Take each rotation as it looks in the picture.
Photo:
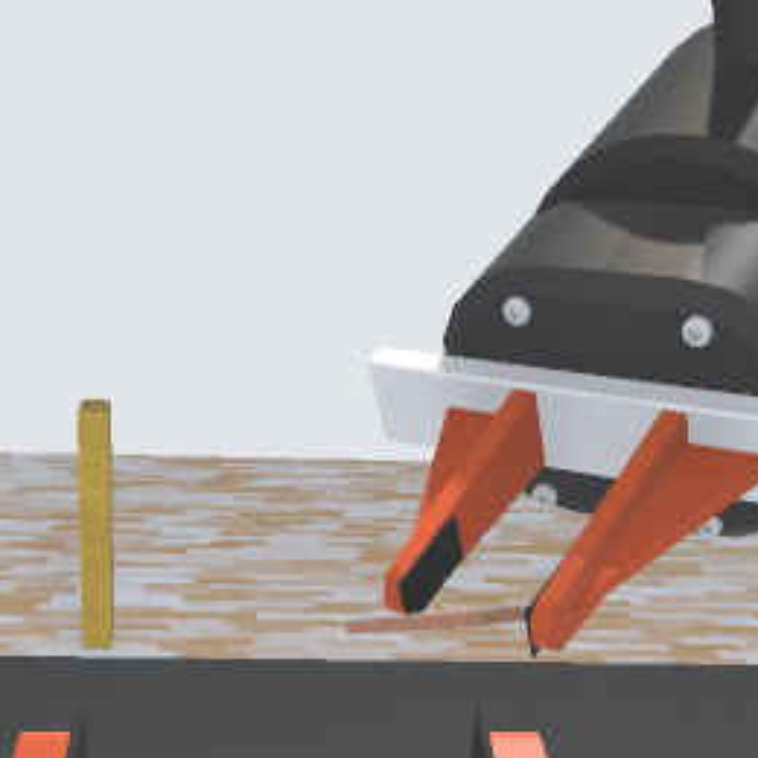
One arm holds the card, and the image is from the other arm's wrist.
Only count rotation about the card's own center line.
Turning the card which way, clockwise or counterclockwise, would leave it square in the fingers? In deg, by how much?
clockwise, 15°
